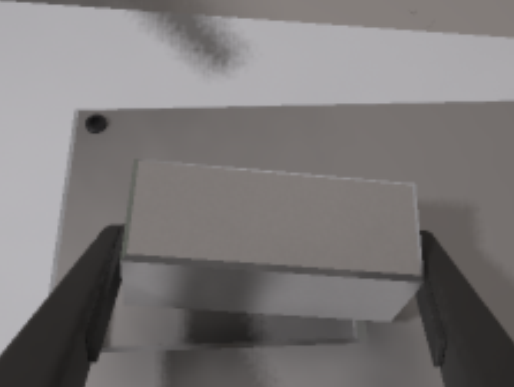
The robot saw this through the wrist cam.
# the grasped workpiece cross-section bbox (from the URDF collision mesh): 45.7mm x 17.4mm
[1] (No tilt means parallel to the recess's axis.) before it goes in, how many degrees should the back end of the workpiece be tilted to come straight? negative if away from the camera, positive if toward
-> -4°

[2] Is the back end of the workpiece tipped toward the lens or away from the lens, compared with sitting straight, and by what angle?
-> Toward the lens, 4°

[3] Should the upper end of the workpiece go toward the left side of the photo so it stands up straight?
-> Yes

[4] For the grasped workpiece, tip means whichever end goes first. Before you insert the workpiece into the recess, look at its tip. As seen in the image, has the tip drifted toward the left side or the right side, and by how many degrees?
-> The left side, 7 degrees

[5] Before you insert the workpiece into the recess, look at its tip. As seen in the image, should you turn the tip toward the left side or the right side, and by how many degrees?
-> The right side, 7 degrees

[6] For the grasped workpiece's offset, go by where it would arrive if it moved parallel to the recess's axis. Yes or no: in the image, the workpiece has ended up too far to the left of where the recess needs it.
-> No

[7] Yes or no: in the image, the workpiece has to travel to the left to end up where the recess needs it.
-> Yes

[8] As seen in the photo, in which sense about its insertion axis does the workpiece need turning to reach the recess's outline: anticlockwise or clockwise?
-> anticlockwise

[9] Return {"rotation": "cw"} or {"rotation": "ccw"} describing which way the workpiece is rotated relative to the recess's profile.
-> {"rotation": "cw"}
